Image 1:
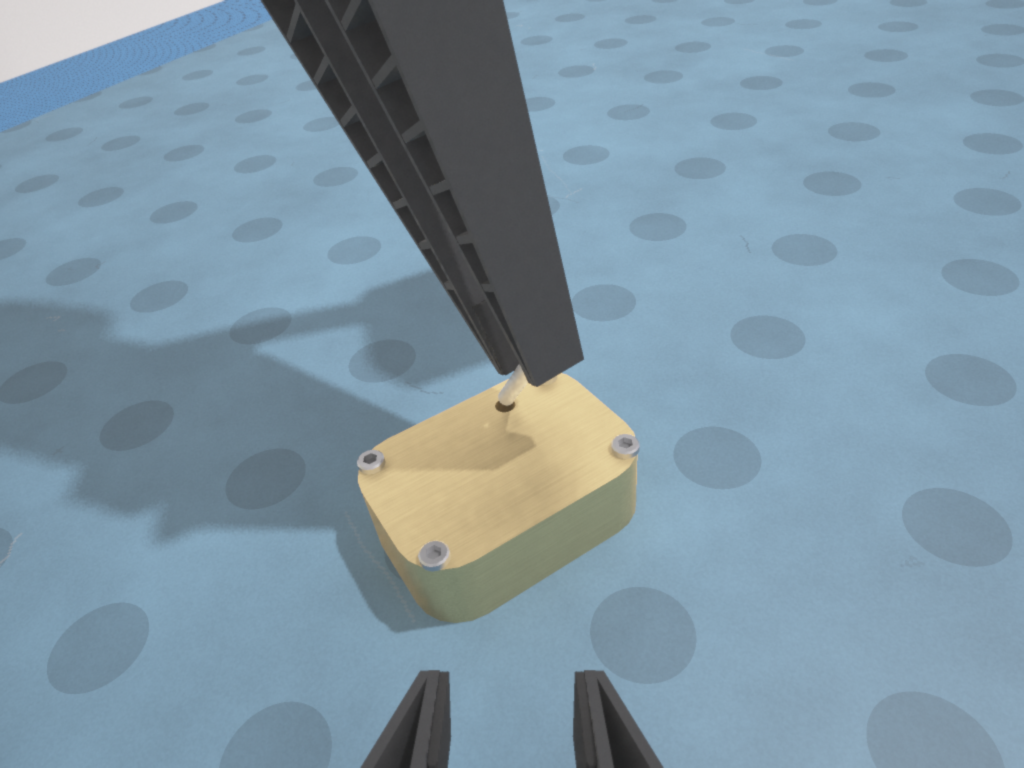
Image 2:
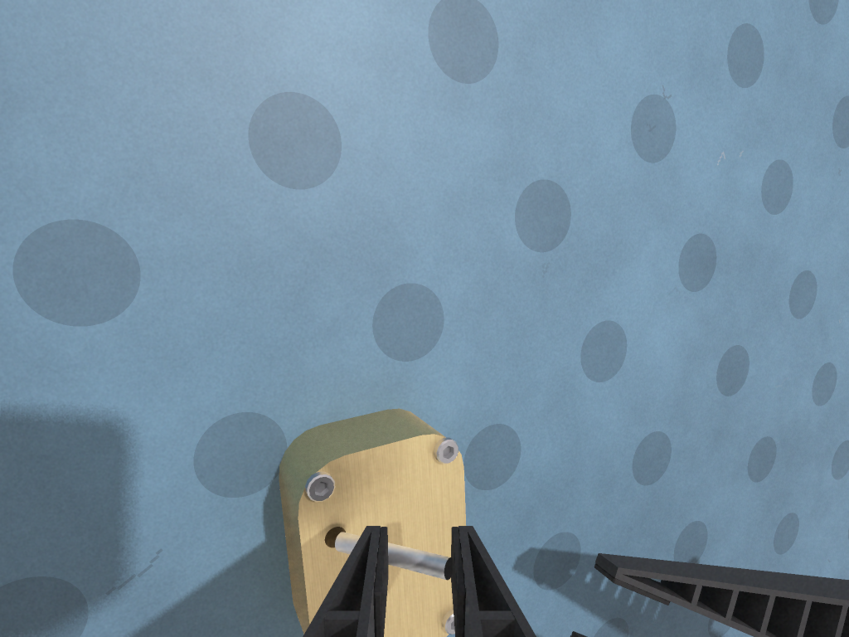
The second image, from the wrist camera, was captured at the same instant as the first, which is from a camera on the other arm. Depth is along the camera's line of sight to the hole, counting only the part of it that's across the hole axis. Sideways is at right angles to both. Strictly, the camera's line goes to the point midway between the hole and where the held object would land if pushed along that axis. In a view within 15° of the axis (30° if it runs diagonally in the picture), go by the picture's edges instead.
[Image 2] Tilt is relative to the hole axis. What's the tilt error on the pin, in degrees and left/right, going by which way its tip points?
32.3° left
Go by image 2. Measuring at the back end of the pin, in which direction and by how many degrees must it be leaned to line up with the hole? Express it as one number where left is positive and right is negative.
+32.3°
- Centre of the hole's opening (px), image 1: [505, 405]
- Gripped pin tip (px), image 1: [506, 397]
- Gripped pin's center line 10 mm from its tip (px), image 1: [517, 381]
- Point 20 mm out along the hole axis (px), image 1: [495, 343]
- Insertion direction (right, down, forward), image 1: [0.10, 0.75, 0.65]
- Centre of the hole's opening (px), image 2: [335, 537]
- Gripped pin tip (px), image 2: [341, 541]
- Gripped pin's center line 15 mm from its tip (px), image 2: [394, 555]
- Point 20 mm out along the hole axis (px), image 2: [366, 590]
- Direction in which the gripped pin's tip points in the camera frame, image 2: [-0.85, 0.04, 0.52]
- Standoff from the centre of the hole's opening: 2.8 mm
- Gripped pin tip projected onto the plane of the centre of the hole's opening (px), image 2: [337, 535]
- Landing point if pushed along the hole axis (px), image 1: [507, 405]
